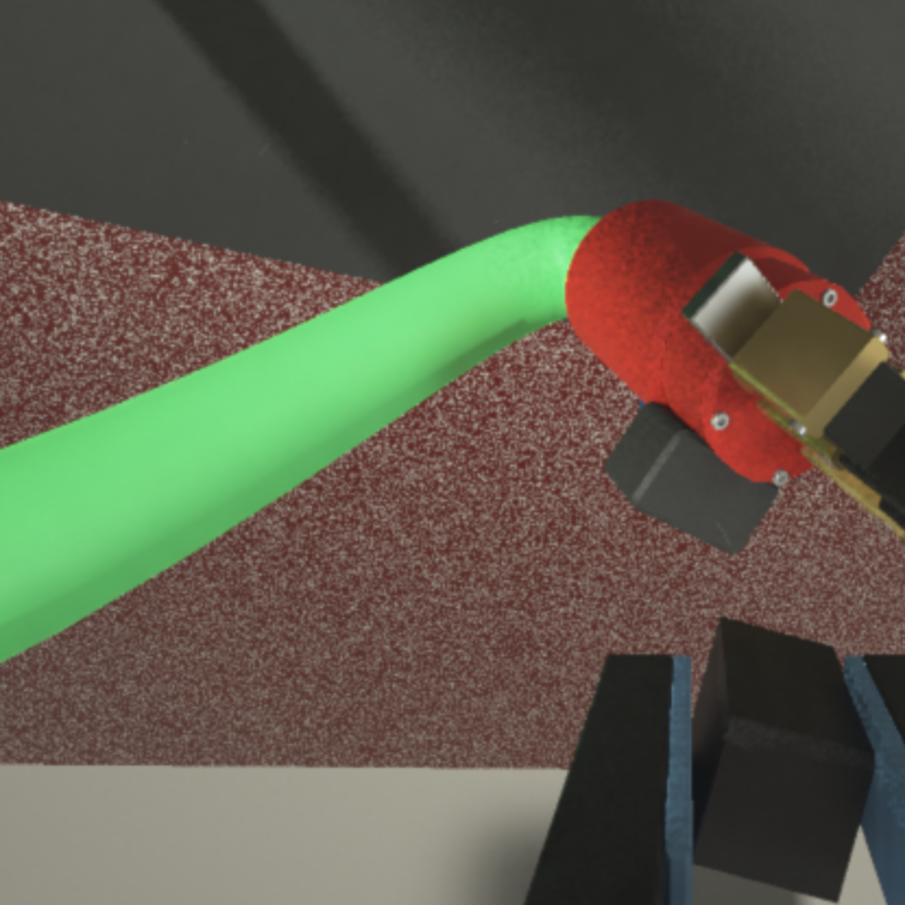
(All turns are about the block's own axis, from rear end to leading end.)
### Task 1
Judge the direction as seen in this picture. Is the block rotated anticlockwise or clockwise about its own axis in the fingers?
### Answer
Clockwise

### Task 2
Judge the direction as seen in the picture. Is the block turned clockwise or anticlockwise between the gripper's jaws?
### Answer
Clockwise
